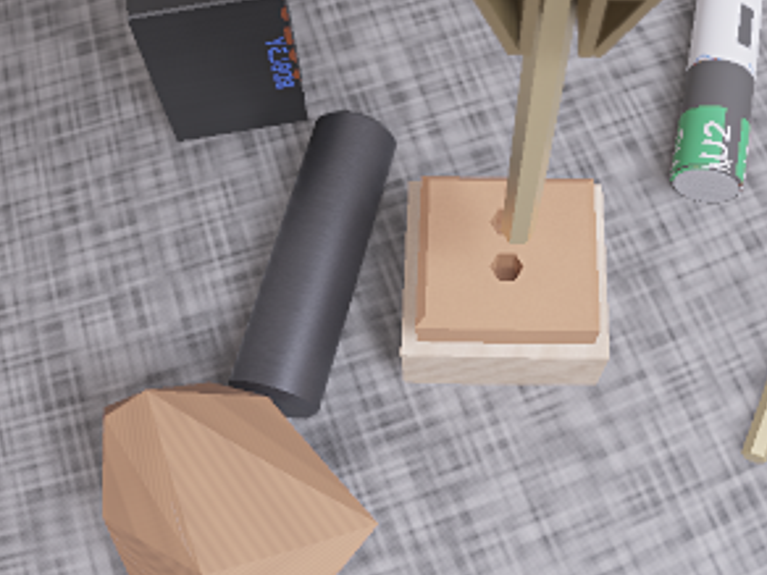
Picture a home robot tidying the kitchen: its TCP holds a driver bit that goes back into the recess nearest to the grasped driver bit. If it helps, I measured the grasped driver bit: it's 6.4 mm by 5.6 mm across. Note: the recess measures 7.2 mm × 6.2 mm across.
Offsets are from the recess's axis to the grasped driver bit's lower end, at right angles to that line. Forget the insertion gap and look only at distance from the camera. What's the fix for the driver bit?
Move it away from the camera.
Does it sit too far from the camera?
No.
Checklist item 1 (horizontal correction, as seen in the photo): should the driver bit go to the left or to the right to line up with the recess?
Left
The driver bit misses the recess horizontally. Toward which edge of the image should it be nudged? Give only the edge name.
left
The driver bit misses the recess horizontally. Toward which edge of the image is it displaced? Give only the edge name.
right
